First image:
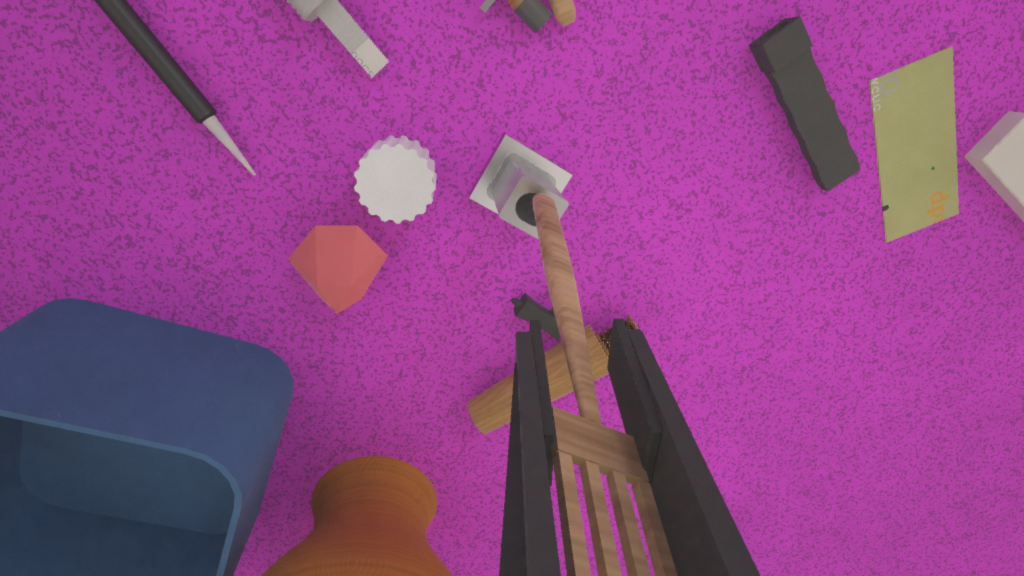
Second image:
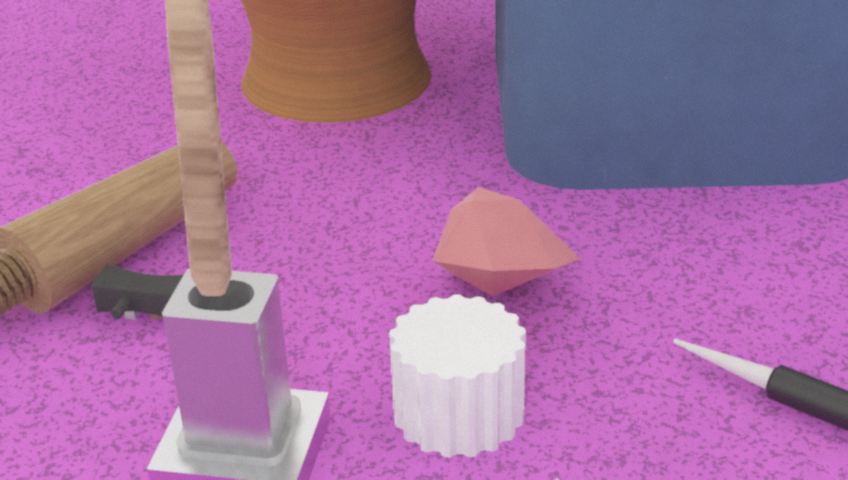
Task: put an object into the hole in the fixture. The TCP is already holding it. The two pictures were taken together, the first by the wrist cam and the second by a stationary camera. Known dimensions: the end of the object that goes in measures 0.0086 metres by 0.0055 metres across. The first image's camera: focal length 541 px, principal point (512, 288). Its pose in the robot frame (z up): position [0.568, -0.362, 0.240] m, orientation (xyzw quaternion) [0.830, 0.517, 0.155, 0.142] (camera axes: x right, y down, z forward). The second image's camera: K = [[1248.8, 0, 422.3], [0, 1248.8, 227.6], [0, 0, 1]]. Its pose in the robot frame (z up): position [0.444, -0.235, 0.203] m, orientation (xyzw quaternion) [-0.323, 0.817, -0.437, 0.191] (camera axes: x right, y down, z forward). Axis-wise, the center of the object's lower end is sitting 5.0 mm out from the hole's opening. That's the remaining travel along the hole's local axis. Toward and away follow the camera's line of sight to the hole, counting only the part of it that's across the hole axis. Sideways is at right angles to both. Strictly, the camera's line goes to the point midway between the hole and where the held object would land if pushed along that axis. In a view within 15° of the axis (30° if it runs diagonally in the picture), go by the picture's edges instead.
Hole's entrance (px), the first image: (533, 209)
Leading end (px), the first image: (542, 198)
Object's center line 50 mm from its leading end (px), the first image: (557, 267)
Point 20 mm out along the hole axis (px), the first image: (542, 225)
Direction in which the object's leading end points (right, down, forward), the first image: [-0.04, -0.53, 0.85]
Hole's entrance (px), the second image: (221, 294)
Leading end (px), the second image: (213, 292)
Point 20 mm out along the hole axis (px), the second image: (209, 216)
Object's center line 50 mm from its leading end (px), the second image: (191, 59)
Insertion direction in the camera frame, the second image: [0.03, 0.84, 0.54]
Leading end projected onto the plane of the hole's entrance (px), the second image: (215, 311)
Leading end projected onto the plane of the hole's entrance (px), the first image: (540, 194)

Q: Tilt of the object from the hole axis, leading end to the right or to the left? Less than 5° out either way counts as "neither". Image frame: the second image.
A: neither

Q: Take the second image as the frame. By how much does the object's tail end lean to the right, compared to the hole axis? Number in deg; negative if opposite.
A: +3

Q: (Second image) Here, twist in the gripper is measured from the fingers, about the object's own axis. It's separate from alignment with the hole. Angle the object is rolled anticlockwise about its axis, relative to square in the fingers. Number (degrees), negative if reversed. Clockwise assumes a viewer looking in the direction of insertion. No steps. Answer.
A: -28

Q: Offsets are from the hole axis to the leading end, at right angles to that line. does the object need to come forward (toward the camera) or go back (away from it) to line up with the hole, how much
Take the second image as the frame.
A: back, 6 mm

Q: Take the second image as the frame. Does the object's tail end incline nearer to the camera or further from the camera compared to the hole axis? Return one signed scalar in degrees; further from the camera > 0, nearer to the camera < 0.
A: +9

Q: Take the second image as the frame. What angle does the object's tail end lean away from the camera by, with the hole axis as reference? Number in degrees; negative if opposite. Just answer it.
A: +9

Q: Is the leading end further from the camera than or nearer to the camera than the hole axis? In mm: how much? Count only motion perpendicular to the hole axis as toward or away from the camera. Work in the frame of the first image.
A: Nearer, 3 mm

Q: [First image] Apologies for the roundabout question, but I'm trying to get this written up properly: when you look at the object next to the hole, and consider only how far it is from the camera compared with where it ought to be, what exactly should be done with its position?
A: Move it farther from the camera

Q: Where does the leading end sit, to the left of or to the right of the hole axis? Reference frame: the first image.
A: Right

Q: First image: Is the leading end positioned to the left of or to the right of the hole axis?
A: Right
